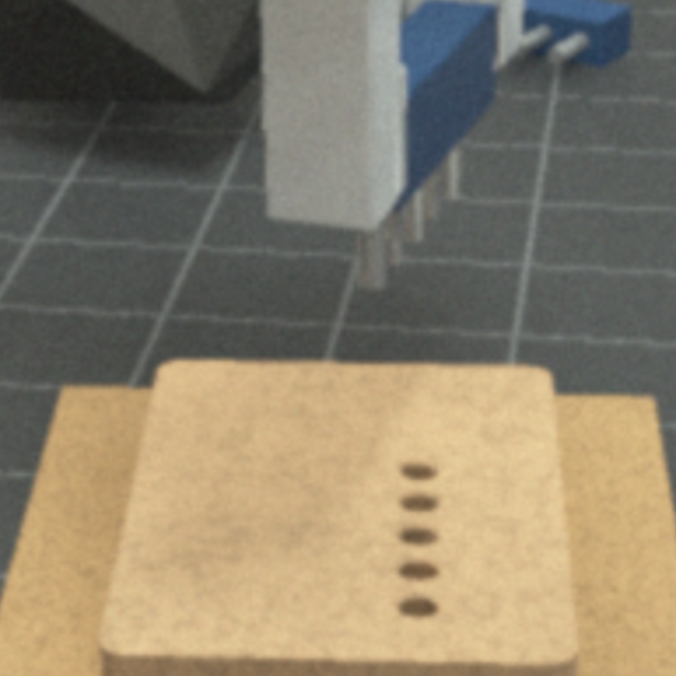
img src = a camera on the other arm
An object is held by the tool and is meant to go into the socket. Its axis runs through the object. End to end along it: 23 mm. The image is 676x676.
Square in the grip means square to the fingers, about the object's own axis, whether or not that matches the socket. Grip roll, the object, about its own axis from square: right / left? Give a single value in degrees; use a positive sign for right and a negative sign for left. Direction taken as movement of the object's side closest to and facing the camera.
0
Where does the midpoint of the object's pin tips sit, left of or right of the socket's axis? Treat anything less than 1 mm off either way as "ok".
Left
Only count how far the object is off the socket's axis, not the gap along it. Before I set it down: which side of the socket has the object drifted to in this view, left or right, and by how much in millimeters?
Left, 2 millimeters
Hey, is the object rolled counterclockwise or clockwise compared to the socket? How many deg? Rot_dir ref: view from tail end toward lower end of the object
16 degrees clockwise
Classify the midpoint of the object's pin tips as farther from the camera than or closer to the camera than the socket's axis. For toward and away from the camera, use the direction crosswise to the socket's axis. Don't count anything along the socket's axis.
Farther
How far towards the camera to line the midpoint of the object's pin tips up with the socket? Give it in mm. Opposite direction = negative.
22
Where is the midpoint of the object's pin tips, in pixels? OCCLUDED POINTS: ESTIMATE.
(410, 237)
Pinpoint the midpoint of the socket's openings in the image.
(419, 533)
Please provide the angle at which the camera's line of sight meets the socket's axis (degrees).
61
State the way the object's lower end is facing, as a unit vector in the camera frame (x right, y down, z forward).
[0.00, 0.88, 0.48]
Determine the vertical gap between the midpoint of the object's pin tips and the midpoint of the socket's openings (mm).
28
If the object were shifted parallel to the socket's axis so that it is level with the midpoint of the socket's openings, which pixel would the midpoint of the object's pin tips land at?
(405, 448)
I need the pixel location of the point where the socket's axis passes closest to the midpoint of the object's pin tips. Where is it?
(424, 313)
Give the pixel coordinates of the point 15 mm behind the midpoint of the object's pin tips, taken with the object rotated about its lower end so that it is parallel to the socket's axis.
(413, 114)
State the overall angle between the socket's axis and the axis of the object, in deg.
2
